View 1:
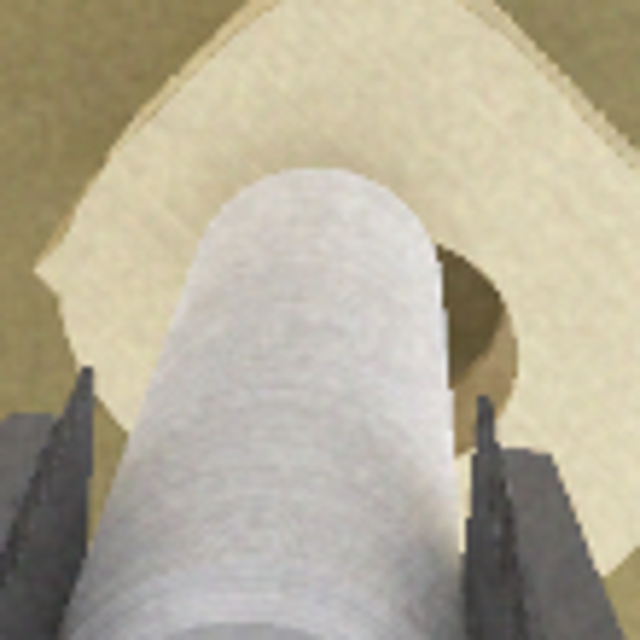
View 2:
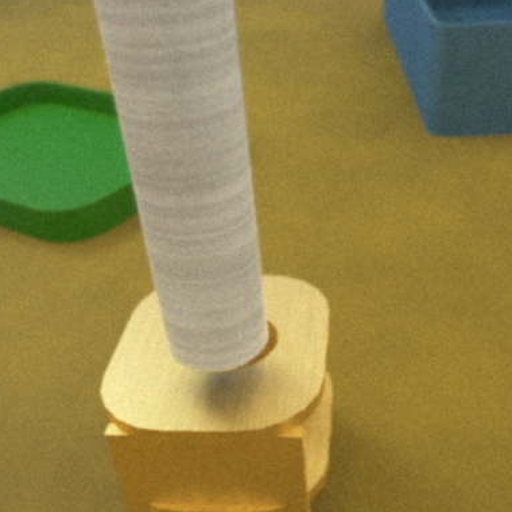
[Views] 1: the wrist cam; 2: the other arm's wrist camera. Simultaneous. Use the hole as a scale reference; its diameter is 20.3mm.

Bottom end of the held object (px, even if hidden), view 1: (316, 287)
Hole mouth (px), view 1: (397, 357)
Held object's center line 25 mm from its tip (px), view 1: (306, 361)
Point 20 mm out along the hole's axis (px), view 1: (397, 420)
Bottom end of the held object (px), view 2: (219, 346)
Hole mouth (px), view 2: (231, 339)
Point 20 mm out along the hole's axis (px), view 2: (220, 260)
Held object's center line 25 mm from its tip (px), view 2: (202, 237)
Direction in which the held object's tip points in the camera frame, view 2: [0.05, 0.80, 0.60]
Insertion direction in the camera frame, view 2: [0.05, 0.80, 0.60]
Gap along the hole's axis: 6 mm
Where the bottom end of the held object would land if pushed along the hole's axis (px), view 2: (222, 367)
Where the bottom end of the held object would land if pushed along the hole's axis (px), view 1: (318, 272)

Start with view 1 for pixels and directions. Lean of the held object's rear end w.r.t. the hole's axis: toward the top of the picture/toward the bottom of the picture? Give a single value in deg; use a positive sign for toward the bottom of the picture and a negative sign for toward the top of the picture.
0

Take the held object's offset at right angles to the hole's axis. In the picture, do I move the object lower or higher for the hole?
Move it lower in the picture.

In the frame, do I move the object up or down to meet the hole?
down

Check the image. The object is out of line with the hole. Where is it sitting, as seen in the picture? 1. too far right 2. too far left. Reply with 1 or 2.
2

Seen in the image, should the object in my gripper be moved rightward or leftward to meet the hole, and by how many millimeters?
Rightward, 6 mm
